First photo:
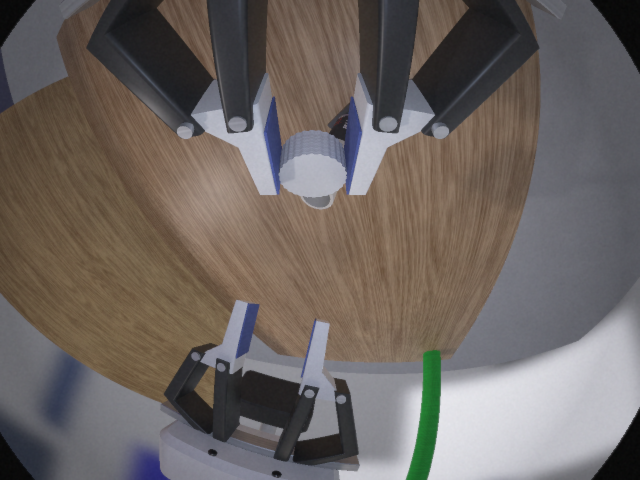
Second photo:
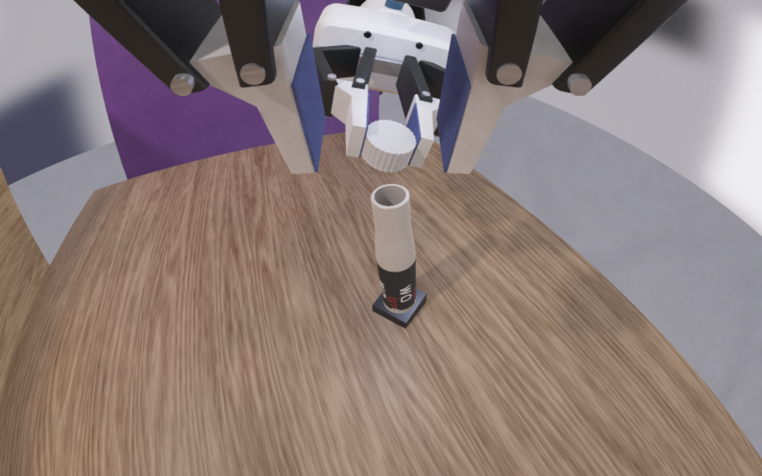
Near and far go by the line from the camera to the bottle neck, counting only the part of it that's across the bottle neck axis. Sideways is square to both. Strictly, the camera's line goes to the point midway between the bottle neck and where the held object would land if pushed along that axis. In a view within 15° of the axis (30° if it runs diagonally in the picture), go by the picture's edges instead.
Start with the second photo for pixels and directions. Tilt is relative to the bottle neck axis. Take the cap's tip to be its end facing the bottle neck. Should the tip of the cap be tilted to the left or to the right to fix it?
The tip should be tilted to the right.
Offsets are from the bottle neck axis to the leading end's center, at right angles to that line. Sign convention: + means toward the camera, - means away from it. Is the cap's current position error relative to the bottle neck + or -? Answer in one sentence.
The error is -.
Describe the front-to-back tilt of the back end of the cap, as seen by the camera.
Leaning toward the camera
